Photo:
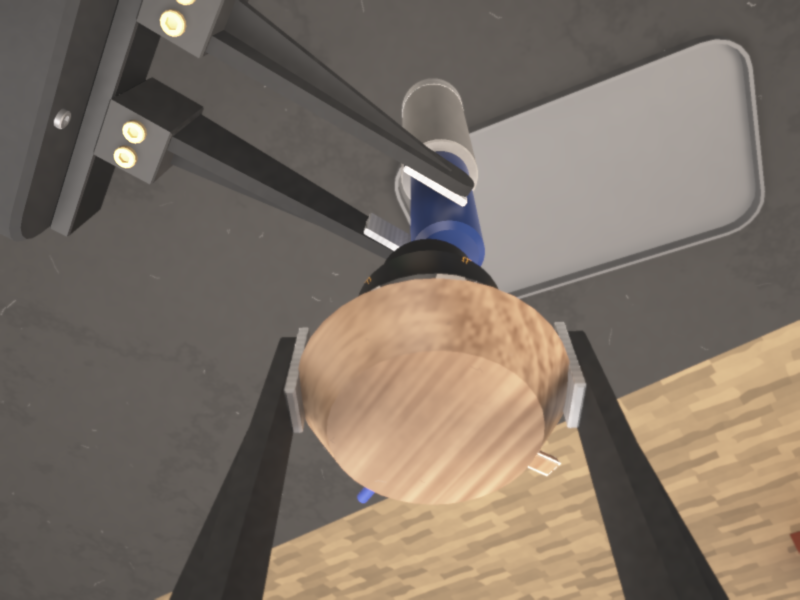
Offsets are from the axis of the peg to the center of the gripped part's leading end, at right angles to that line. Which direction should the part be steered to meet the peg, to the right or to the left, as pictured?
It should be steered to the right.
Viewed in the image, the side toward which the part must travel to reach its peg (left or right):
Right
